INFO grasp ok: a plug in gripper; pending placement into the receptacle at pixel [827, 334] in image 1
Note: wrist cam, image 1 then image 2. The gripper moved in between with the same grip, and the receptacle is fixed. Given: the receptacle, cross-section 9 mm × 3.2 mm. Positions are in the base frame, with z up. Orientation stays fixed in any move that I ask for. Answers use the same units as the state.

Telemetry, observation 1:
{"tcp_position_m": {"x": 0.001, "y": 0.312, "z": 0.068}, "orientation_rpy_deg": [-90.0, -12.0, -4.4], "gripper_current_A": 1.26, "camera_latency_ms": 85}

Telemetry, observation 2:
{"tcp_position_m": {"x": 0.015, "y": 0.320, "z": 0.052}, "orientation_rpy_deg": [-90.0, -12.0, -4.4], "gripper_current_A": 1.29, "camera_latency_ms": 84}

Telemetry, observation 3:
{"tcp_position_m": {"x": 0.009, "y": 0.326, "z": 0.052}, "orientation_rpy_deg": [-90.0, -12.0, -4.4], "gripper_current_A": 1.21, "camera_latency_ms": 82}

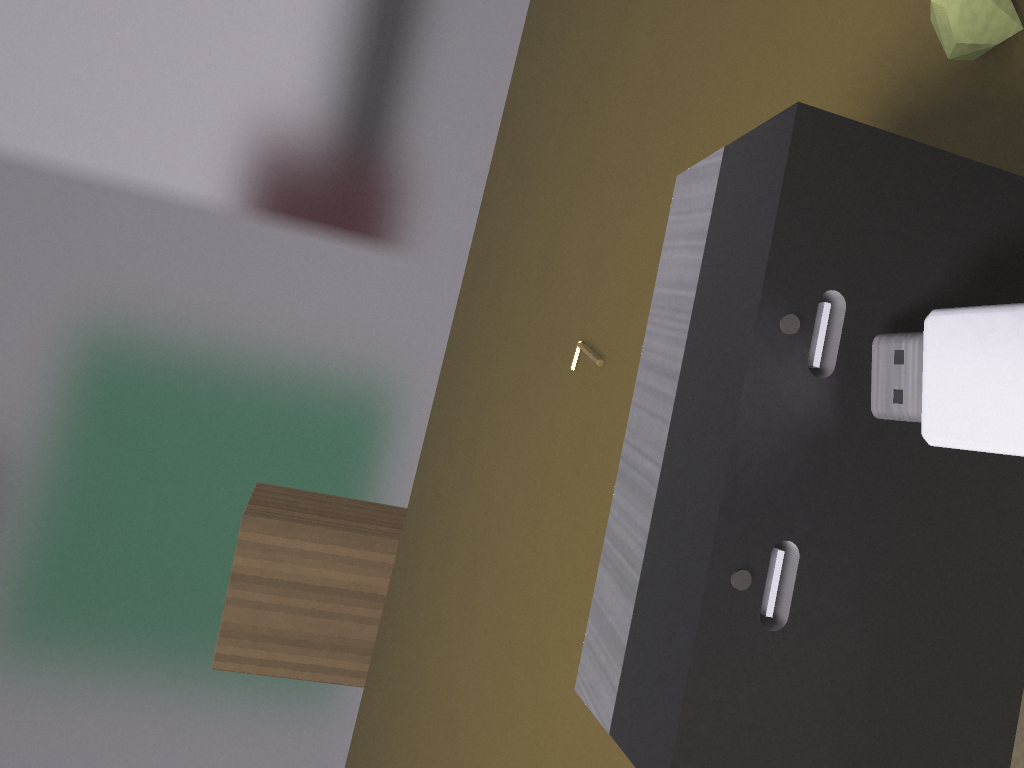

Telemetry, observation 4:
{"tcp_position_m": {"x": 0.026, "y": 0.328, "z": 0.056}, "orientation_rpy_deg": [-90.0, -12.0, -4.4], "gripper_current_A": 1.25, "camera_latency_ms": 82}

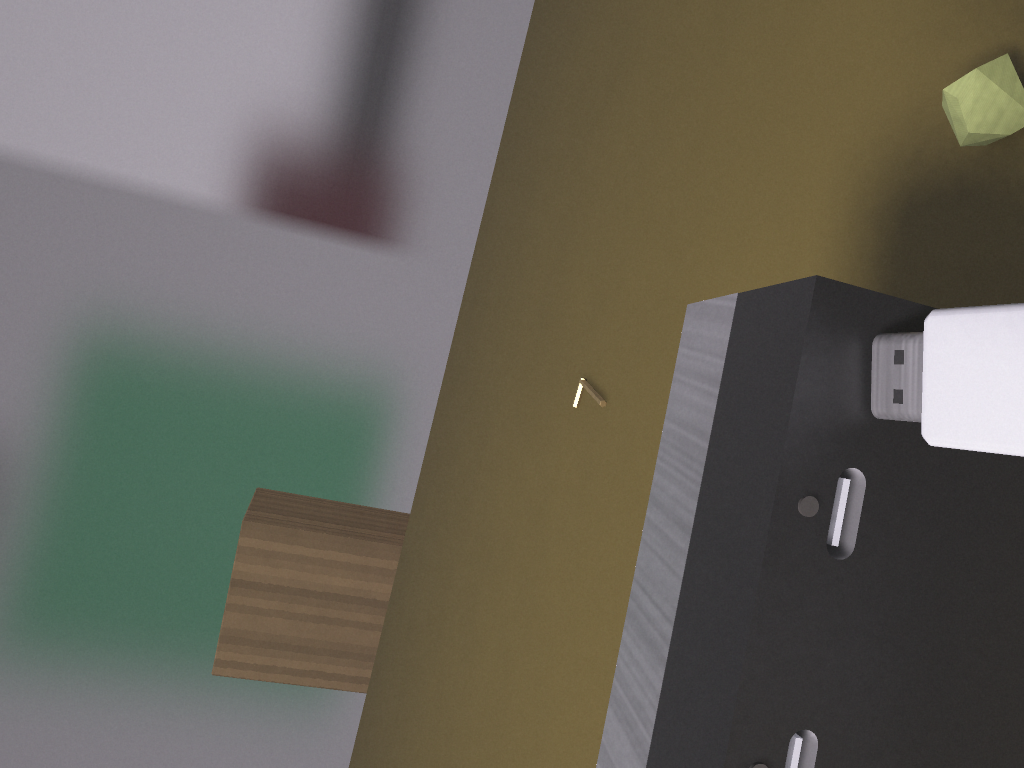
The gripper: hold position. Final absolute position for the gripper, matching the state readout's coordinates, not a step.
{"x": 0.026, "y": 0.328, "z": 0.056}
